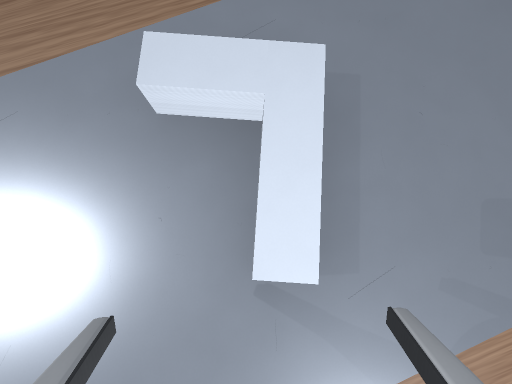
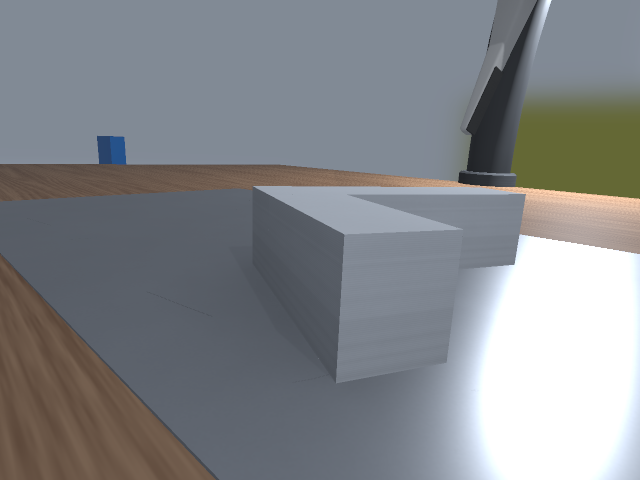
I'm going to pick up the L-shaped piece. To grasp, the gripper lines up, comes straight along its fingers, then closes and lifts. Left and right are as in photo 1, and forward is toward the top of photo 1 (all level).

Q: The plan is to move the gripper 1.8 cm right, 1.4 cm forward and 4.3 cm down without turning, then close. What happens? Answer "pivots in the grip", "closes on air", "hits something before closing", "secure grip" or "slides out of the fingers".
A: secure grip

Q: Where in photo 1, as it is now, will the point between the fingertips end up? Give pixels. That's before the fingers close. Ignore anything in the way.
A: [289, 264]
